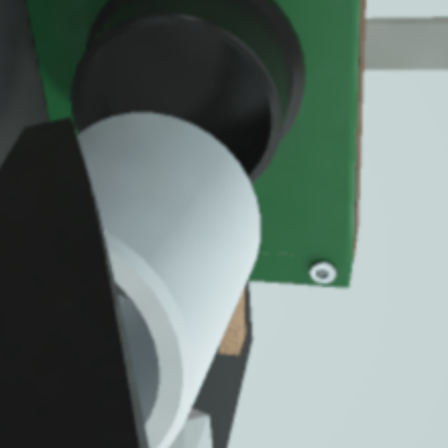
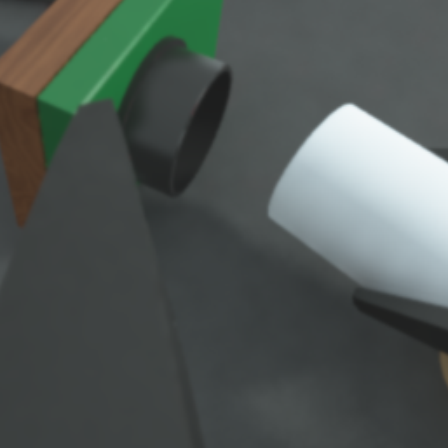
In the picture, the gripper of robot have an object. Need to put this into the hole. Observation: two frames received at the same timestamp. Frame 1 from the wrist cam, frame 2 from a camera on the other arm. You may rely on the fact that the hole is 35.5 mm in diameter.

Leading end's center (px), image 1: [148, 223]
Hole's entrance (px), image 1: [172, 117]
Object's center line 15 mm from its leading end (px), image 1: [120, 258]
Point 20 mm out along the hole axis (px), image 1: [144, 177]
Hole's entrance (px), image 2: [202, 132]
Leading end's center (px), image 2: [312, 163]
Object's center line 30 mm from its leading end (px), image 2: [416, 234]
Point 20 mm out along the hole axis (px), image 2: [271, 161]
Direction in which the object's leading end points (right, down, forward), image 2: [-0.70, -0.56, 0.44]
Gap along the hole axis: 29.6 mm
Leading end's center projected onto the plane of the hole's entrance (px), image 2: [207, 120]
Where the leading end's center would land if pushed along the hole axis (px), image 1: [188, 128]
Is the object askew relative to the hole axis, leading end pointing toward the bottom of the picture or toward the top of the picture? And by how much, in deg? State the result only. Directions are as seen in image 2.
Up, 12 degrees
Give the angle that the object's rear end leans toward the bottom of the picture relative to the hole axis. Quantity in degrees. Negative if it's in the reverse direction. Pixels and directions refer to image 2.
12
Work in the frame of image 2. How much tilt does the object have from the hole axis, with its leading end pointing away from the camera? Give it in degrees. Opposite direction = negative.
11
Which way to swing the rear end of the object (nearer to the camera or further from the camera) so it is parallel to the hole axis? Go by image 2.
Further
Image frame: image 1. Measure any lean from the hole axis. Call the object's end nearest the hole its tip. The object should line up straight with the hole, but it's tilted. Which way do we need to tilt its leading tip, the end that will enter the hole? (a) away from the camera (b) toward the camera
b
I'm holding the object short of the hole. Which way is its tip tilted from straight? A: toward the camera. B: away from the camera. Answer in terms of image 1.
B
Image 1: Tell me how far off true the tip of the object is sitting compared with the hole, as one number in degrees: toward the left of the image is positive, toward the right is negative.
-7°
